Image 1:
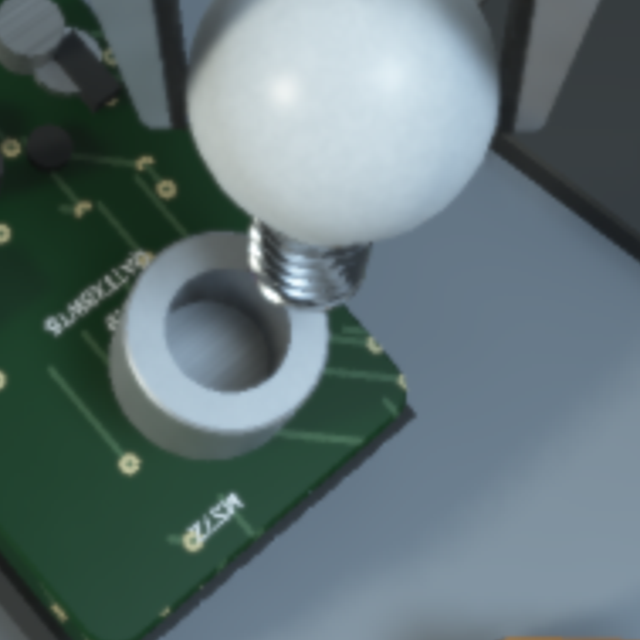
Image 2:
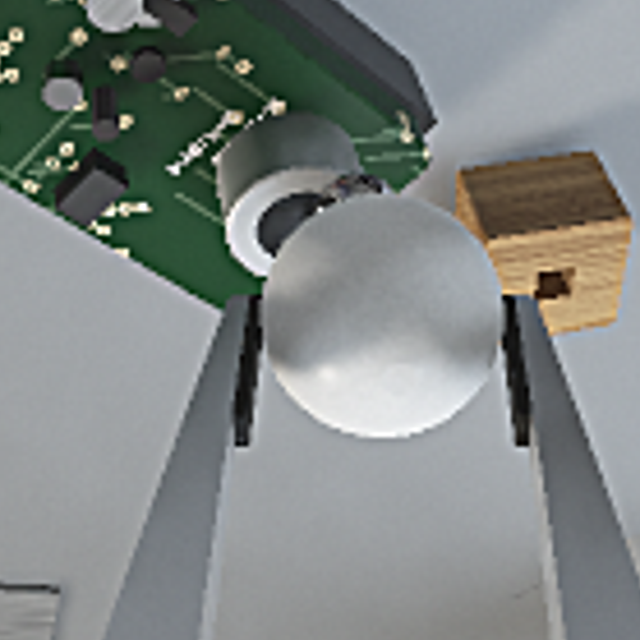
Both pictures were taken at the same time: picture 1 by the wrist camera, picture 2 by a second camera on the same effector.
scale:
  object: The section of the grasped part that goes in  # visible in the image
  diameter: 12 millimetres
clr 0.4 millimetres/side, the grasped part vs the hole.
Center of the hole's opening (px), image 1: (228, 330)
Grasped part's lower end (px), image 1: (305, 264)
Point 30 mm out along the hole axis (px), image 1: (285, 236)
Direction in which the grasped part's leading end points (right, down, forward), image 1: [-0.15, 0.57, 0.81]
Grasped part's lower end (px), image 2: (355, 212)
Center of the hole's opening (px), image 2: (301, 227)
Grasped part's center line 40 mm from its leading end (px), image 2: (397, 373)
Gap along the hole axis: 5.0 mm
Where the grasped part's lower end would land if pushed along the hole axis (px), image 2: (348, 188)
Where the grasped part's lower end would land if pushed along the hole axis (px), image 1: (295, 278)
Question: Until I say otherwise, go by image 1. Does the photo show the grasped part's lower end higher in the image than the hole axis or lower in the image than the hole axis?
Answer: Higher
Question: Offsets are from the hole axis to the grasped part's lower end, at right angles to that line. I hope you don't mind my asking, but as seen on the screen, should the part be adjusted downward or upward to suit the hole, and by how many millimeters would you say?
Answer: Downward, 5.8 mm
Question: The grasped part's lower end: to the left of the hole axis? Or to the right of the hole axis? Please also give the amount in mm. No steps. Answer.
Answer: Right, 6.7 mm
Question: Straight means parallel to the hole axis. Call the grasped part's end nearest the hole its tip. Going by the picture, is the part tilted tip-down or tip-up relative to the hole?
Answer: tip-down
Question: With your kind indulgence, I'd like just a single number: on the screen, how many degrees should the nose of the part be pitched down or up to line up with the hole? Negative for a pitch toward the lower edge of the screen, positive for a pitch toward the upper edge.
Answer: +16.1°
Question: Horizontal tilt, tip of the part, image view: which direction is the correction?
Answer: Left
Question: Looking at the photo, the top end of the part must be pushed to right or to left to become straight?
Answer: right
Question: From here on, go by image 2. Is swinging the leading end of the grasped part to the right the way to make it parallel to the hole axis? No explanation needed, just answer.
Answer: No
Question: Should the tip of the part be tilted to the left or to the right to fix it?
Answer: The tip should be tilted to the left.
